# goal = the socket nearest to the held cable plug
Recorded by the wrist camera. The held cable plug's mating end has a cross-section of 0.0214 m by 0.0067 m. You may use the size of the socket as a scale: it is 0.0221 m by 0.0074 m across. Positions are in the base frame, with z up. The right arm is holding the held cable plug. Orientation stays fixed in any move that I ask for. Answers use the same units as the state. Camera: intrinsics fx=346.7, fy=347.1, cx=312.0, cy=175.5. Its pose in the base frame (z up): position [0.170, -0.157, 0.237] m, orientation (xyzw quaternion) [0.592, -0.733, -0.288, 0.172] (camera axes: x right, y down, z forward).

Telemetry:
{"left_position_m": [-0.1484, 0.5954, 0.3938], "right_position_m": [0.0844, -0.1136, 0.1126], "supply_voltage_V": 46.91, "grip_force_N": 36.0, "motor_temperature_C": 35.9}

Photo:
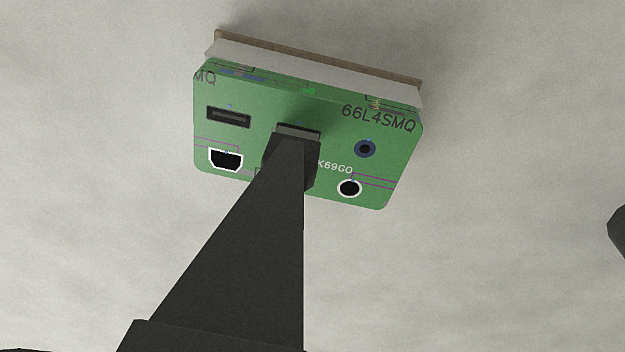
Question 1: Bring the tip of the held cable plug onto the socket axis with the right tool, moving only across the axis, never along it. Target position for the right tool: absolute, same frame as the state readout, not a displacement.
[0.0847, -0.1135, 0.1126]
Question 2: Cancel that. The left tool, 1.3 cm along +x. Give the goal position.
[-0.1354, 0.5954, 0.3938]
